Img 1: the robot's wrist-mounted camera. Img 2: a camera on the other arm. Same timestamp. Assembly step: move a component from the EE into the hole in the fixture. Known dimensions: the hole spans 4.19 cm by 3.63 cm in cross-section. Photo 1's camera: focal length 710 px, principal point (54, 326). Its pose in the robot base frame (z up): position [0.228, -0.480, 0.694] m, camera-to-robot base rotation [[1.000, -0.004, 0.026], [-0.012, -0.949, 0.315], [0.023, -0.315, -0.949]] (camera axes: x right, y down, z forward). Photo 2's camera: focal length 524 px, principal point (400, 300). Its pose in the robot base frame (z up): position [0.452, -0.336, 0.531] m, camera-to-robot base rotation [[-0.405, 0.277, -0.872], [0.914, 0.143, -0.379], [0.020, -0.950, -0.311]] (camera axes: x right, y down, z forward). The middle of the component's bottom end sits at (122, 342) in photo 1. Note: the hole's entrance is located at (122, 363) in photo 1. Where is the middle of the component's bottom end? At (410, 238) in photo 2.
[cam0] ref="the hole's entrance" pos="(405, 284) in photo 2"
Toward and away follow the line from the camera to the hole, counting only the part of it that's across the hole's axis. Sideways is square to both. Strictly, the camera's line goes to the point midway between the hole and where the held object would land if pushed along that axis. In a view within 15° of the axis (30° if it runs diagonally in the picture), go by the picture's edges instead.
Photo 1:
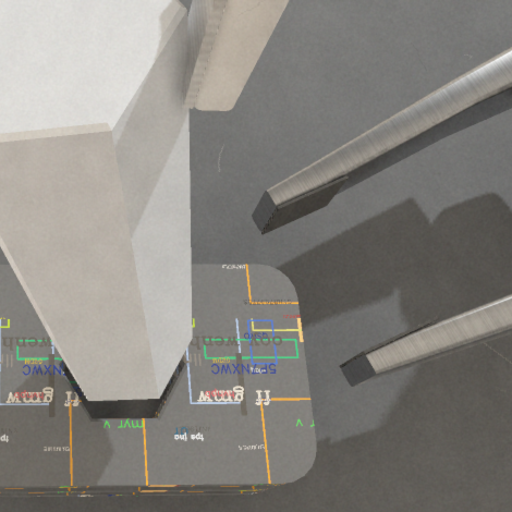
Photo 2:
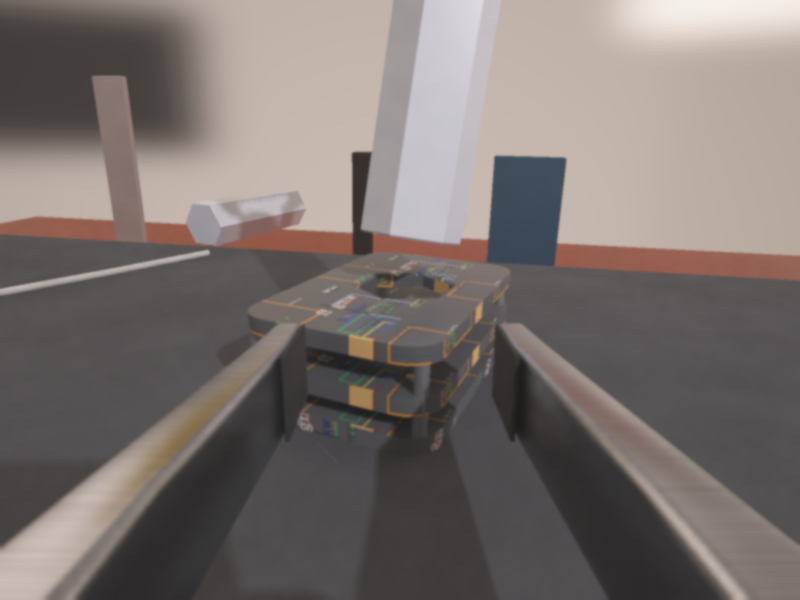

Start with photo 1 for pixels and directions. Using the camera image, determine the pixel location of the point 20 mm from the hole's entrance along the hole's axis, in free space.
(130, 346)

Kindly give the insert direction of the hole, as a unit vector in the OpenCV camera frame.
[-0.02, 0.31, 0.95]

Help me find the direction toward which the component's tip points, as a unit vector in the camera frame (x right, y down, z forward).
[0.18, 0.36, 0.92]

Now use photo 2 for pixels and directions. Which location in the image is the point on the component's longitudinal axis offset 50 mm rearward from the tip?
(430, 113)

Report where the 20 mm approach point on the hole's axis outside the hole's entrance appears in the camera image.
(406, 237)

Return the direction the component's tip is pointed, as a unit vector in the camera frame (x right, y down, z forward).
[-0.15, 0.98, 0.15]

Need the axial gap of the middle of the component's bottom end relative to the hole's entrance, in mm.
20 mm

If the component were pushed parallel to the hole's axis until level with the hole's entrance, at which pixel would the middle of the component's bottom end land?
(409, 283)

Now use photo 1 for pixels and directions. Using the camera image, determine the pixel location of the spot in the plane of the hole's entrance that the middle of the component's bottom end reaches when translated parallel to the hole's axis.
(115, 360)

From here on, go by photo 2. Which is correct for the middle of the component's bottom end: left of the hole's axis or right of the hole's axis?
Right

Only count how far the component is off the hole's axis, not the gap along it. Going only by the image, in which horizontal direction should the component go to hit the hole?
Leftward

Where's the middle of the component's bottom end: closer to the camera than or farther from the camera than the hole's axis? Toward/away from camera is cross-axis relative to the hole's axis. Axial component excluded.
Farther

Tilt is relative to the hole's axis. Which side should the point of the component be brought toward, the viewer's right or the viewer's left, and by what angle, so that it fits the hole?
The viewer's right, 7°

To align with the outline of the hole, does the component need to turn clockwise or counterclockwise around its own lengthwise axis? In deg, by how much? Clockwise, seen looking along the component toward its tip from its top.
Counterclockwise, 1°

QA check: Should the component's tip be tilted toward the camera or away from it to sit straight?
The tip should be tilted 10° away from the camera.

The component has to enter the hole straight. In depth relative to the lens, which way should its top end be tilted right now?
Toward the lens
